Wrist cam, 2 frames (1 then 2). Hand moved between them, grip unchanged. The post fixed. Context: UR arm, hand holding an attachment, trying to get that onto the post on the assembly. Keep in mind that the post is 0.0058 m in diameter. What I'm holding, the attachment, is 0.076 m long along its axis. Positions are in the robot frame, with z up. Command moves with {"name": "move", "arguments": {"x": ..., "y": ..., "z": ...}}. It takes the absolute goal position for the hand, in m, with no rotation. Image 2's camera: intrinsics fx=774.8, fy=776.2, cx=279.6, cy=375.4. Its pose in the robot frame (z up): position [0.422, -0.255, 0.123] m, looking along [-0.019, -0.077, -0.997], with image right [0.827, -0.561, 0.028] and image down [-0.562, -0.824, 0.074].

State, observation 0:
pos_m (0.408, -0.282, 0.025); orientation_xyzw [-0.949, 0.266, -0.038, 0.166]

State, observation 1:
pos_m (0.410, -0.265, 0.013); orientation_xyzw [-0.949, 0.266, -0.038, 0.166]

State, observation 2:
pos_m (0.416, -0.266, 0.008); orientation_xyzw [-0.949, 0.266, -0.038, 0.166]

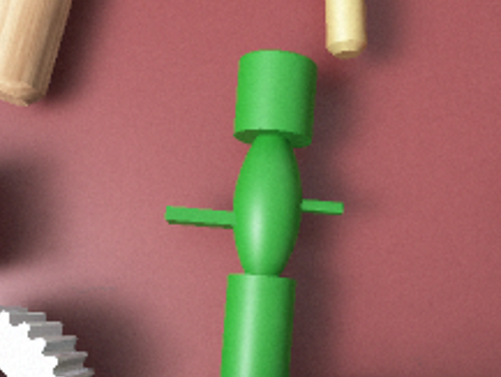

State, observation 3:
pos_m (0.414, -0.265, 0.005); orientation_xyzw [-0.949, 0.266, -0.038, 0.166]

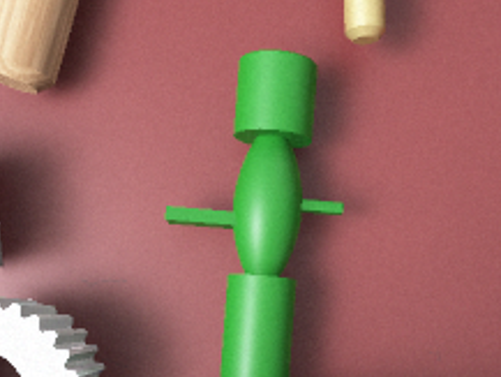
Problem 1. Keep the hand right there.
{"name": "move", "arguments": {"x": 0.414, "y": -0.265, "z": 0.005}}
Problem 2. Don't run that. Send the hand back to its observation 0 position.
{"name": "move", "arguments": {"x": 0.408, "y": -0.282, "z": 0.025}}
